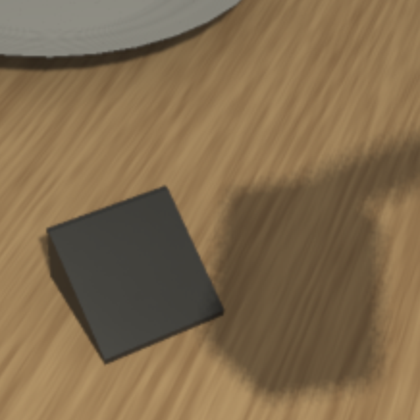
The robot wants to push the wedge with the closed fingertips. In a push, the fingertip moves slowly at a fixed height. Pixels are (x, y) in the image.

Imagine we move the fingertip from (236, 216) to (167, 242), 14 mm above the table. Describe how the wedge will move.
It slides along with almost no turn.
